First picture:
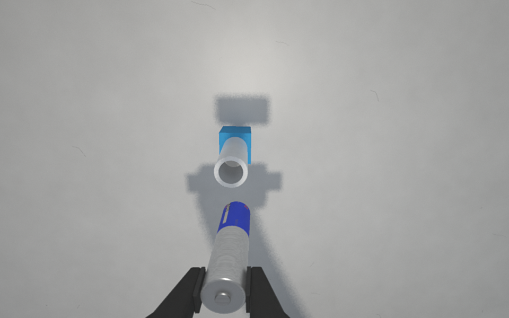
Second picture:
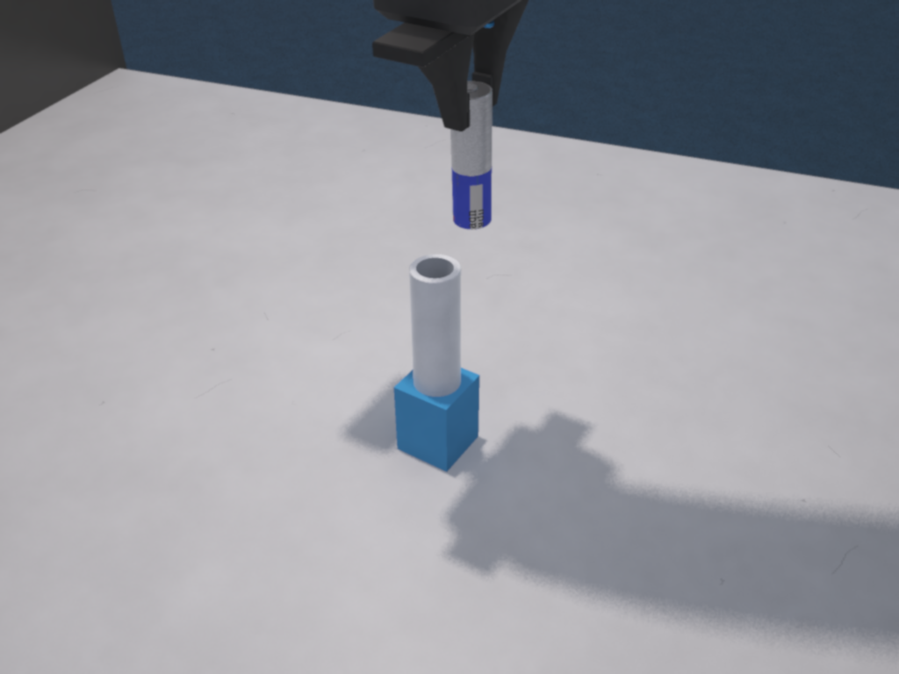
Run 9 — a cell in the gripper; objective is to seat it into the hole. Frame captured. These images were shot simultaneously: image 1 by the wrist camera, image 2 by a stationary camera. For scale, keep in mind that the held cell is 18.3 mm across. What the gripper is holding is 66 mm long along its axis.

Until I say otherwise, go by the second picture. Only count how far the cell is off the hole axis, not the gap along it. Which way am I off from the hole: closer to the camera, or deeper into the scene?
Closer to the camera.
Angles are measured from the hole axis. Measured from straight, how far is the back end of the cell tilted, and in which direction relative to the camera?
2°, toward the camera
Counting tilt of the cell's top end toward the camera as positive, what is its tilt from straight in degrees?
2°
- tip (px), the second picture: (472, 219)
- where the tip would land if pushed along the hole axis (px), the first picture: (238, 193)
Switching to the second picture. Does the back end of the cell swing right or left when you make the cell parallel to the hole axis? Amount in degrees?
right, 1°
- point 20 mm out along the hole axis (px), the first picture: (229, 182)
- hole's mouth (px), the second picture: (435, 267)
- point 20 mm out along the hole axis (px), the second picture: (434, 233)
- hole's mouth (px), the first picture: (230, 172)
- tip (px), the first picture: (236, 213)
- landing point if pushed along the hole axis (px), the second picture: (471, 273)
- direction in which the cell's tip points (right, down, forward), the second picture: [0.03, 0.77, 0.64]
